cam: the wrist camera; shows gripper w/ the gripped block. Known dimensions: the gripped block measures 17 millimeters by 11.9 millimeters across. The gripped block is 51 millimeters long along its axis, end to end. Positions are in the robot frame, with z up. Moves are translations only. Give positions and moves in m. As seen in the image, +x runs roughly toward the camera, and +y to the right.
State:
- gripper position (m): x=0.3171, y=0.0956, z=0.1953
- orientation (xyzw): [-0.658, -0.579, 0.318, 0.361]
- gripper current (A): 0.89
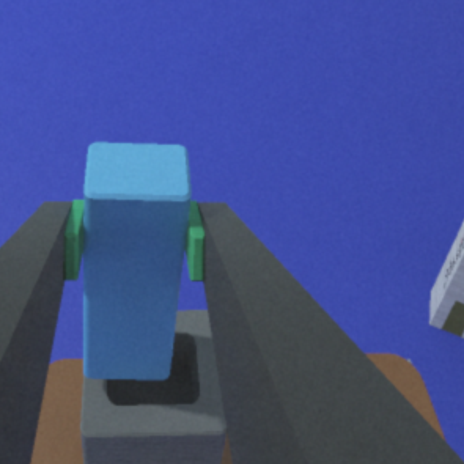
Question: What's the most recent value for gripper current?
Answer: 0.89 A
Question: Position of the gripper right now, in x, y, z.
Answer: x=0.3171, y=0.0956, z=0.1953
